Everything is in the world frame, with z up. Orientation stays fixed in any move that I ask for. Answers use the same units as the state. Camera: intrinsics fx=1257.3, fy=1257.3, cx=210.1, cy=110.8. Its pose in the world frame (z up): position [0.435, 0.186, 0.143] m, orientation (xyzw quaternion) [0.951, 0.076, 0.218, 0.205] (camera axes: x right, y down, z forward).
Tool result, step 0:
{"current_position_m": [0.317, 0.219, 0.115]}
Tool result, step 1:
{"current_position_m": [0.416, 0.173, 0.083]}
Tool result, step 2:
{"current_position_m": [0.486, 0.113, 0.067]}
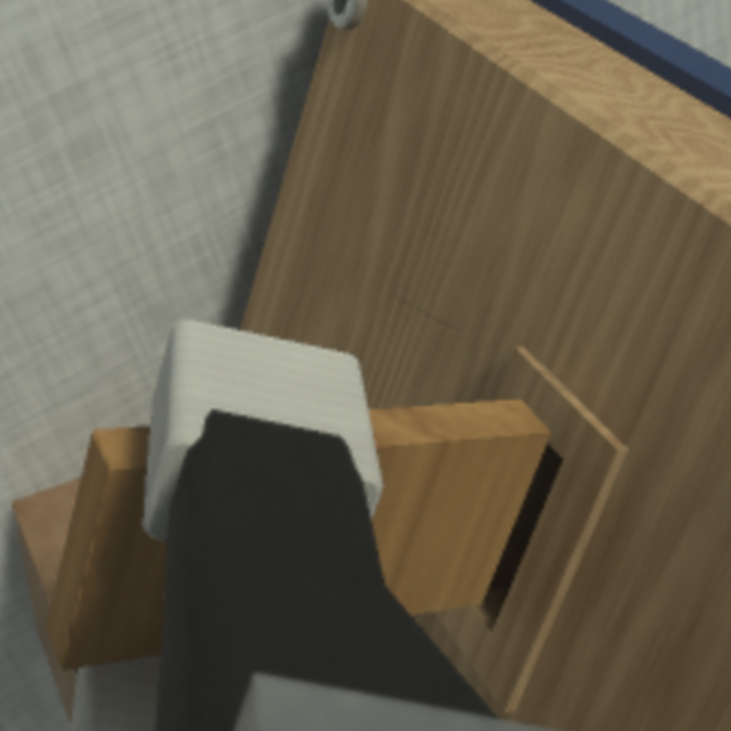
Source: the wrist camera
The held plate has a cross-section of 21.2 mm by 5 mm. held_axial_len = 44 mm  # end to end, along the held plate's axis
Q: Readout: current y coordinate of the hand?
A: 0.113
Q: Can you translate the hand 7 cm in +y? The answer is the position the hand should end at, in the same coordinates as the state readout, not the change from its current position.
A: [0.486, 0.183, 0.067]
